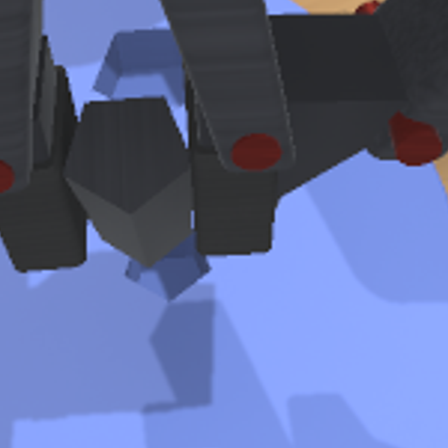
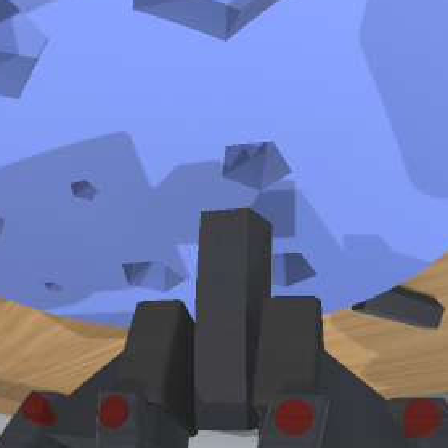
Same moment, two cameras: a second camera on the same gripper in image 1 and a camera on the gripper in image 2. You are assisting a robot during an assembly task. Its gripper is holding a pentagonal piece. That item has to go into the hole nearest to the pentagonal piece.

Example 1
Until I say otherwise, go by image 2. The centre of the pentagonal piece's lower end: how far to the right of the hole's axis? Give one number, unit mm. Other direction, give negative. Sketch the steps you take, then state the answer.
Tip at (233, 222), hole at (254, 166)
Gap along the axis ≈ 13.4 mm
Pushed straight in, it lands at (242, 166)
Its miss has a component of 11.6 px to the left
Scale that way ≈ 5.32 px/mm
Offset = 11.6 / 5.32 = 2.2 mm
Answer: -2.2

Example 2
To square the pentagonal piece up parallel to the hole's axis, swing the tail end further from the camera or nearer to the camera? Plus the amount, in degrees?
Nearer, 14°

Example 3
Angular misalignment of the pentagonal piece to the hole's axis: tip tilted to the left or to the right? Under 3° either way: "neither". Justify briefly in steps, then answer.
Tip at (233, 222)
30 mm back along its center line: (230, 402)
If it were straight, that would be at (213, 398)
The difference has a component of 17.3 px to the right
At about 6.64 px/mm, that's 17.3 / 6.64 = 2.6 mm
Its tail end leans asin(2.6 / 30) = 5° that way, so its tip points to the left
Answer: Left
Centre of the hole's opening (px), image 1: (167, 260)
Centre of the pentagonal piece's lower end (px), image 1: (146, 222)
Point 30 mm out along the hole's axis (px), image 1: (153, 160)
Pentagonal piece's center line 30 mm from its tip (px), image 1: (129, 160)
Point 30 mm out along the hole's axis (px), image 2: (235, 310)
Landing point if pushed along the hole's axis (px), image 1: (152, 260)

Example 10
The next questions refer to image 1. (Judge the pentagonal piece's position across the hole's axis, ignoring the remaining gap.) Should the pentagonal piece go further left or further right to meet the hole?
right
